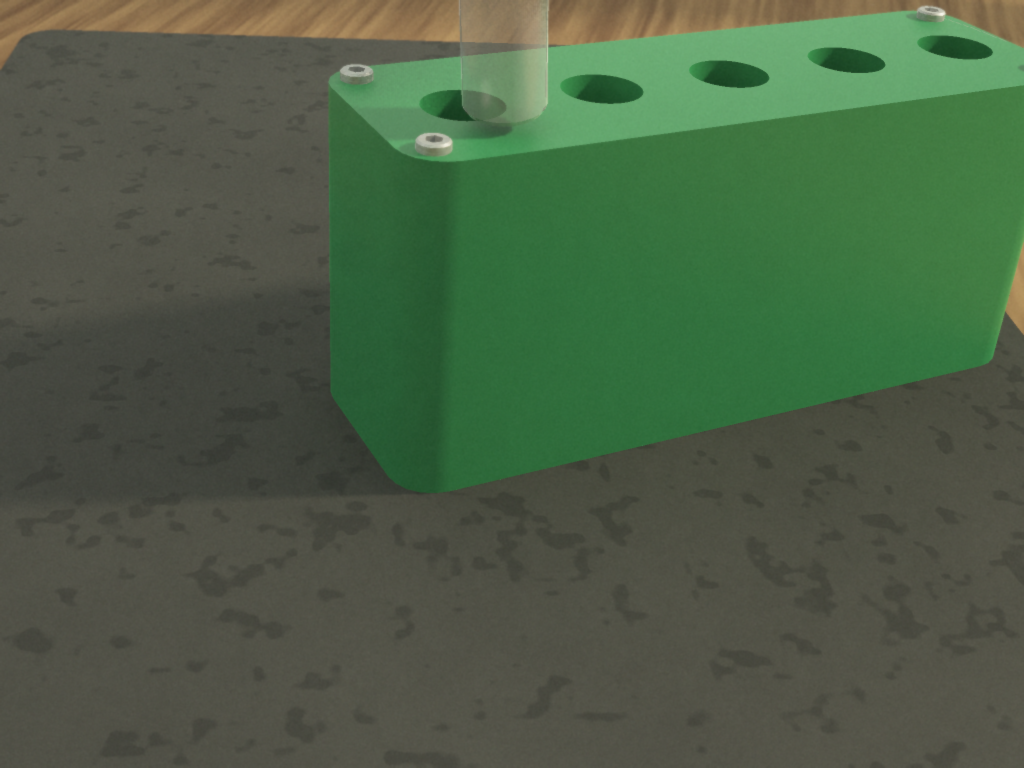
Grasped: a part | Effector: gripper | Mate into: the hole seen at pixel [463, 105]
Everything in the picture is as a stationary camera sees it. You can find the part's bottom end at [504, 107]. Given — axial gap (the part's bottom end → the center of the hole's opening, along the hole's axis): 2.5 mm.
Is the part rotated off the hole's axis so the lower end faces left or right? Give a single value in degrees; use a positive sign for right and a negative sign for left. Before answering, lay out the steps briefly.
Lower end at [504, 107]
10 mm back along its center line: [504, 49]
If it were straight, that would be at [508, 46]
The difference has a component of 4.2 px left
At about 6.44 px/mm, that's 4.2 / 6.44 = 0.7 mm
Its upper end leans asin(0.7 / 10) = 4° that way, so its lower end points right
Final answer: 4

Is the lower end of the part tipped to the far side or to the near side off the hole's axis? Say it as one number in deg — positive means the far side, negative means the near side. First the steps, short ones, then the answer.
If it were straight, the part would be seen about 69° from end-on
It's seen about 62° from end-on
Its upper end leans 69 - 62 = 7° to the near side, so its lower end points to the far side
Final answer: 7

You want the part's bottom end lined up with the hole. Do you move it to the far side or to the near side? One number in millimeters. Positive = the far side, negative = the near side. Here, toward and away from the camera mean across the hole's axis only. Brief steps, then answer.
Lower end at [504, 107], hole at [463, 105]
Gap along the axis ≈ 2.5 mm
Pushed straight in, it lands at [503, 122]
Its miss has a component of 15.5 px to the near side
Scale that way ≈ 2.23 px/mm
Offset = 15.5 / 2.23 = 7.0 mm
Final answer: 7.0
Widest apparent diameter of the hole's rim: 87 px
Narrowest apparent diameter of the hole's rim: 31 px
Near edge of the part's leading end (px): [504, 126]
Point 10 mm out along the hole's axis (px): [465, 45]
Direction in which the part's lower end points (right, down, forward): [0.01, 0.78, 0.63]
